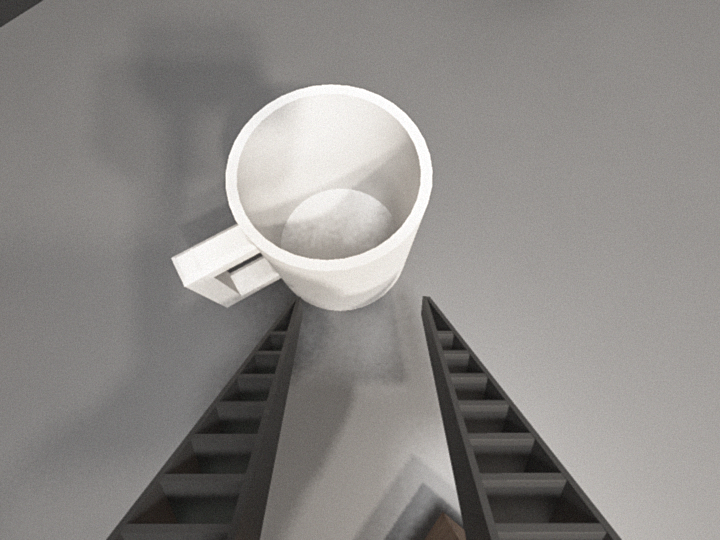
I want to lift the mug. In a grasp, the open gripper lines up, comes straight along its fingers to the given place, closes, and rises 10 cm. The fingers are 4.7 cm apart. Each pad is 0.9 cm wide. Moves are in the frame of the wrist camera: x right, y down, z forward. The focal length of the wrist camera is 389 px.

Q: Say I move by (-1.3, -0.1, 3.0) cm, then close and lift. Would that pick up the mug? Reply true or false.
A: false
